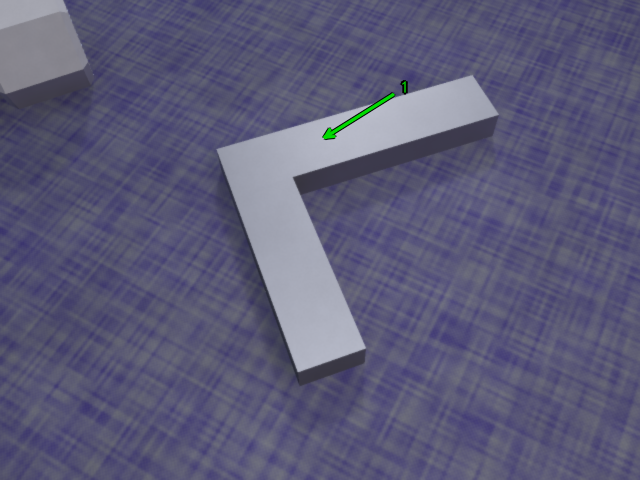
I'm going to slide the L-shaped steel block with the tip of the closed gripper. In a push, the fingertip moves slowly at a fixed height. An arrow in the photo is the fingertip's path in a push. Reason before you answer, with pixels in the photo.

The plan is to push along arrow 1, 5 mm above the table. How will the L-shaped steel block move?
Center of mass: [335, 191]
Path: [392, 94] to [325, 137]
Looking along the push, its line passes 27 mm right of the center of mass.
The fingertip meets that side 72° from head-on, so it slides along it, and the force ends up near the center of mass.
Answer: It slides along with almost no turn.
